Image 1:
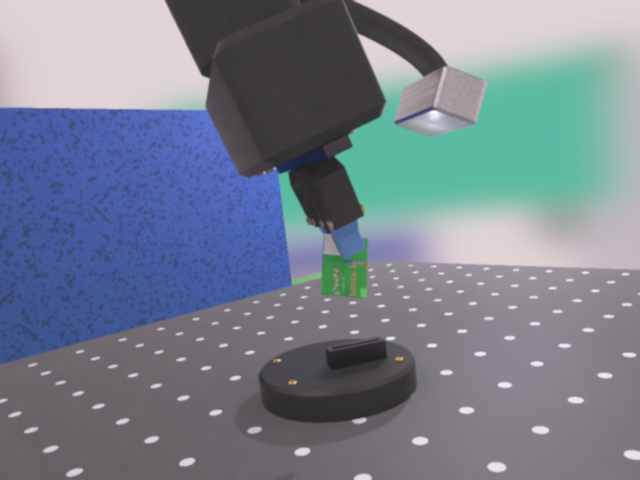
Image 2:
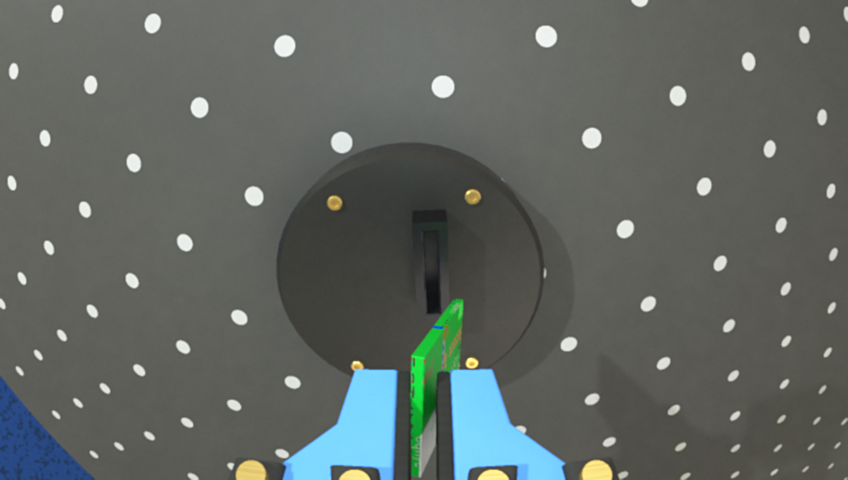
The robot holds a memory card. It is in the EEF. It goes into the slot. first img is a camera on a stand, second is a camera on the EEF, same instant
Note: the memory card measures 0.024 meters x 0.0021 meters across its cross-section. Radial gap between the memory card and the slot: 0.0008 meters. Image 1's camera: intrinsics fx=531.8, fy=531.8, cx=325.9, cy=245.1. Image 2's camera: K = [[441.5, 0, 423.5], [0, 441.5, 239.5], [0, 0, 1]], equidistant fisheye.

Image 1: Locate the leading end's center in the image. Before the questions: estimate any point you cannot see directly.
(343,296)

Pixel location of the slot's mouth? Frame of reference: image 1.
(355,343)

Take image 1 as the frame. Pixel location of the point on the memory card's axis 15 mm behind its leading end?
(344,267)

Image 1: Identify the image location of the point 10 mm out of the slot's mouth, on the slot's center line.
(353,325)

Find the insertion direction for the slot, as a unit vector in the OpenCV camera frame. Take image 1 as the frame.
[0.11, 0.99, 0.11]

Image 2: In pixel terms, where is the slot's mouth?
(431,275)

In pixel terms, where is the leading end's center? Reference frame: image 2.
(455,349)

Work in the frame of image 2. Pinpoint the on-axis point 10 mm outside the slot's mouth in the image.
(432,293)

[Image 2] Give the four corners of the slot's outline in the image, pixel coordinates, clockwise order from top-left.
(423,232), (437,232), (439,314), (426,314)

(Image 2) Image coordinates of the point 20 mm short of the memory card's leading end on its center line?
(434,389)

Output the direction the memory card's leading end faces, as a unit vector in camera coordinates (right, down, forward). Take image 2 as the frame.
[0.27, -0.15, 0.95]

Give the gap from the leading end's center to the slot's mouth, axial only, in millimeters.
27.7

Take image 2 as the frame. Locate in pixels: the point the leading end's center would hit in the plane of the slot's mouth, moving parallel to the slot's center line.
(449,290)

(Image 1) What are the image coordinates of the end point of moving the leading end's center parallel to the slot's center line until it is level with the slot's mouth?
(349,347)

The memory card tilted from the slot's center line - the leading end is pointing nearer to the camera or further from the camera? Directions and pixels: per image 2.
Further

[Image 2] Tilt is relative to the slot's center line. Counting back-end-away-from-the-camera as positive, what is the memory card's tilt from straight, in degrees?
-15 degrees

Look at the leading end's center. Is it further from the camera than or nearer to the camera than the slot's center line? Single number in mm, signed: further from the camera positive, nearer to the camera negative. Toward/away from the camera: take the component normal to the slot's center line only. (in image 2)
5.1

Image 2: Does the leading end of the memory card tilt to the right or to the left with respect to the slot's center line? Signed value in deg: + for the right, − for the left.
14

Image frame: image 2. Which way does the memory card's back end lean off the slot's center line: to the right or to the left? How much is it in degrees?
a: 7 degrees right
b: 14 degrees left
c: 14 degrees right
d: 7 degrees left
b

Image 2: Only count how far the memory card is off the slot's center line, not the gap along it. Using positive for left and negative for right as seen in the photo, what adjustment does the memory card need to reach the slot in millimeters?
+4.7 mm

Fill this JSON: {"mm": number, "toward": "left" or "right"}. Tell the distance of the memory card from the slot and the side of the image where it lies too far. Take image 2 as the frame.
{"mm": 4.7, "toward": "right"}

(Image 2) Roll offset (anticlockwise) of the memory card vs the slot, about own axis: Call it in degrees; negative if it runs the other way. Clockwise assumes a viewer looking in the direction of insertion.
-3

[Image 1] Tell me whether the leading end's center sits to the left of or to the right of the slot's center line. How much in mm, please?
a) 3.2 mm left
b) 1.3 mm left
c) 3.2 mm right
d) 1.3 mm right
a

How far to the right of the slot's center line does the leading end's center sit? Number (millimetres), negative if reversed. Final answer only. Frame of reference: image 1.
-3.2
